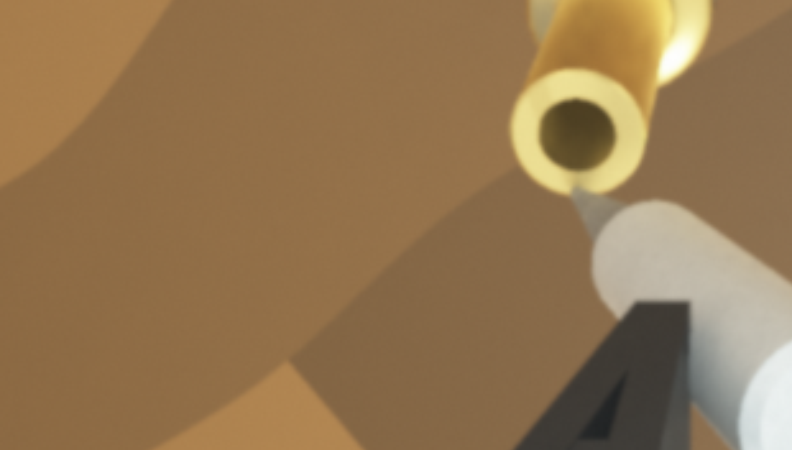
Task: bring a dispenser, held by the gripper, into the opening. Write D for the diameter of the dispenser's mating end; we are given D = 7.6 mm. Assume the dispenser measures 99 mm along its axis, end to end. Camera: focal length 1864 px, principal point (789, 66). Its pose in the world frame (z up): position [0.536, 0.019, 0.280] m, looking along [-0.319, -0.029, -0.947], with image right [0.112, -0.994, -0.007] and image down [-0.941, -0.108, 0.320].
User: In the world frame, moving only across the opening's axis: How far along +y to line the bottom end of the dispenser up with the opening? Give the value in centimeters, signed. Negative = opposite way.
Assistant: 0.1
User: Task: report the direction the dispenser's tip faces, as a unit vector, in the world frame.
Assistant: [-0.27, 0.24, -0.93]
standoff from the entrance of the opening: 0.0 cm
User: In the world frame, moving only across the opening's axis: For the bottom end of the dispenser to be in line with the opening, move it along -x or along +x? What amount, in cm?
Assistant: 0.7 cm +x
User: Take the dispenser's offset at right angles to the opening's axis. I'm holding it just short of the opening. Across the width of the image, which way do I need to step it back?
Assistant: To the left.
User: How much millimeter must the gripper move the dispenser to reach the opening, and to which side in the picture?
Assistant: 2 mm to the left
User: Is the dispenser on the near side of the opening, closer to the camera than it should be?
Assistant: No
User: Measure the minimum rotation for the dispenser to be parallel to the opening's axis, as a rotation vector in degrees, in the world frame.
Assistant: [-14, -16, 0]
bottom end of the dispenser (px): (576, 192)
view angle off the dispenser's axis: 12°
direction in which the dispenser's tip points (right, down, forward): [-0.26, -0.07, 0.96]
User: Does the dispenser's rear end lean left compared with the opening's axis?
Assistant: no
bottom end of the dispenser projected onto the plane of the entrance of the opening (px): (577, 191)
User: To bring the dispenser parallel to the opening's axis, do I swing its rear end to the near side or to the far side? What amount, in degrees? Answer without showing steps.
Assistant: 18° to the far side
